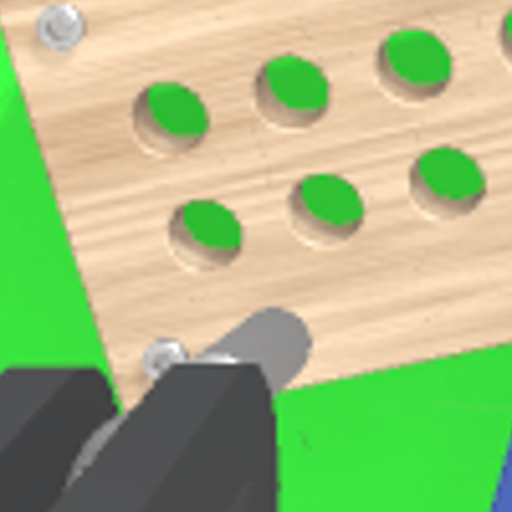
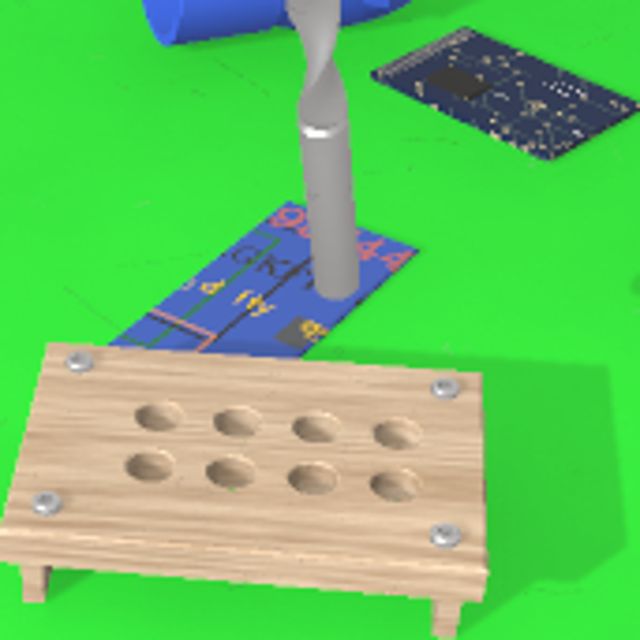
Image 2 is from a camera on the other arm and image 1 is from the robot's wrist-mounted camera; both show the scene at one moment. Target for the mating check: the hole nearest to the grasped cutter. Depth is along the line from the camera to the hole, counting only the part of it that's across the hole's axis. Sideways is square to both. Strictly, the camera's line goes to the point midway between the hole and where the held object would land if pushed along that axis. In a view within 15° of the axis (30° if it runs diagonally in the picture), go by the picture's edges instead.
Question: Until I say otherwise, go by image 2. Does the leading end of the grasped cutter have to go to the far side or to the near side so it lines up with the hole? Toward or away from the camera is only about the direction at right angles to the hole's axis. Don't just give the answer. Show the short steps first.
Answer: Image 2: leading end at x=337, y=285, hole at x=317, y=427
Image 1: leading end at x=274, y=343, hole at x=324, y=211
Let g be the gap along the axis, d the offset away from image 2's camera, and s the offset to the right in image 2
s ≈ 0.7 mm
In image 2 it looks 18.6 mm out along the axis: 0.79 g + 0.61 d = 18.6
In image 1 it looks 2.0 mm across the axis (right is positive): 0.68 d - 0.73 s = 2.0
Solving: g = 20.7 mm, d = 3.7 mm
Answer: near side
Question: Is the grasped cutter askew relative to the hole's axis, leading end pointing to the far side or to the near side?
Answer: far side
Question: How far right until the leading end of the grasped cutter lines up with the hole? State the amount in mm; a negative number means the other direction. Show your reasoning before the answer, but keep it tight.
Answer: Leading end at x=337, y=285, hole at x=317, y=427
Gap along the axis ≈ 20.7 mm
Pushed straight in, it lands at x=324, y=411
Its miss has a component of 5.2 px right
Scale that way ≈ 7.21 px/mm
Offset = 5.2 / 7.21 = 0.7 mm
Answer: -0.7
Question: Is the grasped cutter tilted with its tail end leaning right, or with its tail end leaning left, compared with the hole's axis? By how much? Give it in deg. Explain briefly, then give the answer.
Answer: Leading end at x=337, y=285
30 mm back along its center line: x=322, y=108
If it were straight, that would be at x=360, y=71
The difference has a component of 33.7 px left
At about 8.53 px/mm, that's 33.7 / 8.53 = 4.0 mm
Its tail end leans asin(4.0 / 30) = 8° that way, so its leading end points right
Answer: left, 8°
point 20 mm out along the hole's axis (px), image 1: x=273, y=296
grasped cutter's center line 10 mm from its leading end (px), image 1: x=255, y=361
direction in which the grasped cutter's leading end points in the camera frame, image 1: [-0.08, 0.02, 1.00]
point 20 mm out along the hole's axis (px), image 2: x=329, y=305
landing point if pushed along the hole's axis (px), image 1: x=327, y=251
